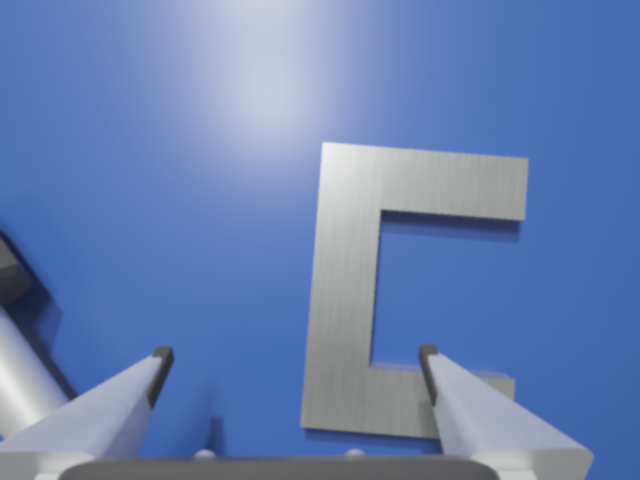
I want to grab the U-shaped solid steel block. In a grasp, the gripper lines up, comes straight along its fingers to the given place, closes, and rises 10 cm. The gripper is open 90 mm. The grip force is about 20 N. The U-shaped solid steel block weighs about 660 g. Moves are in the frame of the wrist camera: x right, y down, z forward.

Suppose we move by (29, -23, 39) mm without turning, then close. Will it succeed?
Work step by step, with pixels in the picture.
Open fingertips: (265, 280) and (459, 278)
Their height above the table: 6 mm
Way in: clear.
The fingers overlap it by 7 mm from their tips.
Width at the pads: 29 mm
Once gripped, the pads press on it about 5° from head-on.
Weight: about 660 g
Center of mass: (393, 288)
The pads can hold that.
Answer: Yes

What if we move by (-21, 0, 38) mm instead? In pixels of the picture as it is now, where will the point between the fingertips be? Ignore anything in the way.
(255, 329)

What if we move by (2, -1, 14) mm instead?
(303, 339)

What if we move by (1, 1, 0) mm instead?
(297, 355)

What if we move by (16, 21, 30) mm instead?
(336, 380)
